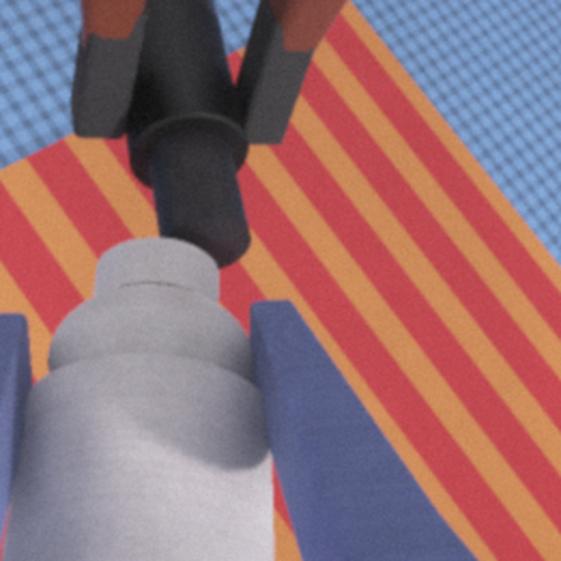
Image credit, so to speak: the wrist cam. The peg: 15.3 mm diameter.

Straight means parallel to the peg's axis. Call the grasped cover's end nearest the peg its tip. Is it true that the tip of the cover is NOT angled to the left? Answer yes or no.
yes
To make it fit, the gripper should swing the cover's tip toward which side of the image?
Left
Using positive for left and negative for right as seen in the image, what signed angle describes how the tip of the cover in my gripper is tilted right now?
-10°
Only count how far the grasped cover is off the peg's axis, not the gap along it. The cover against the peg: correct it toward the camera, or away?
toward the camera
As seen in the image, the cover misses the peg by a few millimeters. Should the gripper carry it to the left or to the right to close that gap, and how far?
To the right, 8.8 mm
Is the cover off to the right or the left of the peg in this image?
The left
